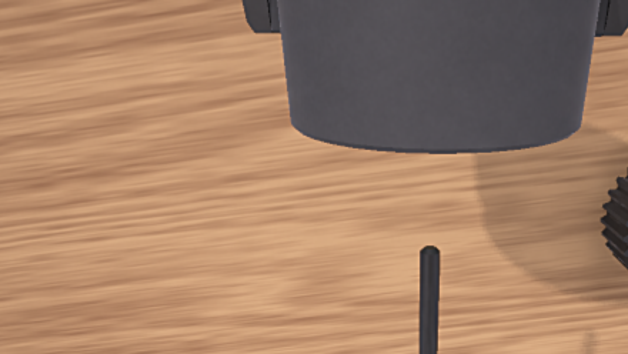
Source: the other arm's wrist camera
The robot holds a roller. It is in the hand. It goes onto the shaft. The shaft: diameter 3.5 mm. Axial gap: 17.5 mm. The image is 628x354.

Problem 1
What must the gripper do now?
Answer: Tilt the roller's rear end 3° away from the camera, pivoting on its leading end. Shift the roller 1.38 cm toward the camera. Then guide it straight on.
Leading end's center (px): (435, 122)
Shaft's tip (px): (430, 247)
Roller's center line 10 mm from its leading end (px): (436, 56)
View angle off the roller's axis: 80°
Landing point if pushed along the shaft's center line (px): (433, 223)
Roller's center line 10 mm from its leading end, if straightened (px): (436, 56)
